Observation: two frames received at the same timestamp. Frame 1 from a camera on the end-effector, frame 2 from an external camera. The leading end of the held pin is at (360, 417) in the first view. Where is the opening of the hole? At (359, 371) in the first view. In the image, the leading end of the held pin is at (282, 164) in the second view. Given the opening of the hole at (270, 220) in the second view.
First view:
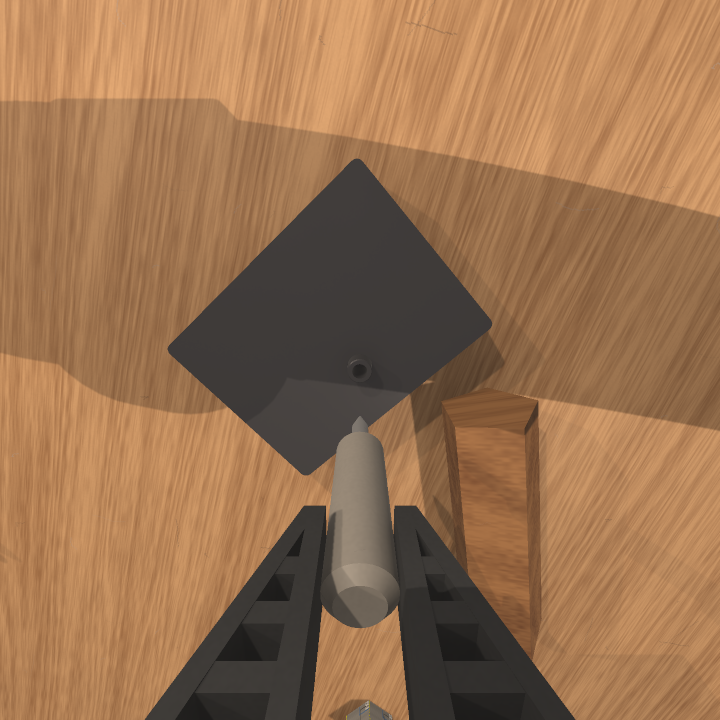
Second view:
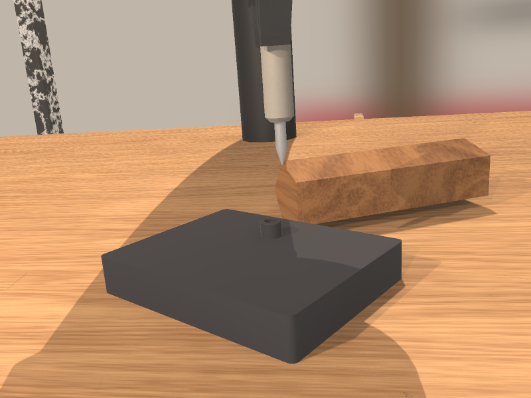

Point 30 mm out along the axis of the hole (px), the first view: (359, 404)
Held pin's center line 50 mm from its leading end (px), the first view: (360, 542)
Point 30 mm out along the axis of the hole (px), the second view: (266, 153)
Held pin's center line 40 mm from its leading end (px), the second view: (276, 68)
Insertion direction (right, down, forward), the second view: [0.07, 0.96, 0.26]
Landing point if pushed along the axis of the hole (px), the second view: (285, 219)
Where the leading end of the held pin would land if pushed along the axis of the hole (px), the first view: (360, 387)
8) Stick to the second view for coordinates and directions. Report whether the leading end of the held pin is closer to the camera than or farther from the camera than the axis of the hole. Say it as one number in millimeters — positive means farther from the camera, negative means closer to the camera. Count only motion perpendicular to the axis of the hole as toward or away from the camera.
1
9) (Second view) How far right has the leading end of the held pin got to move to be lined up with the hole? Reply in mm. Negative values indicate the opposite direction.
-7
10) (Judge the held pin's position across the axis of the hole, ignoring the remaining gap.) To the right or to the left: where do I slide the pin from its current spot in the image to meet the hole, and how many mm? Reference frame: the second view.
To the left, 7 mm
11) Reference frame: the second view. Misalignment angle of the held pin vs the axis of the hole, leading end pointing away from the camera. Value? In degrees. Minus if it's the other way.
0
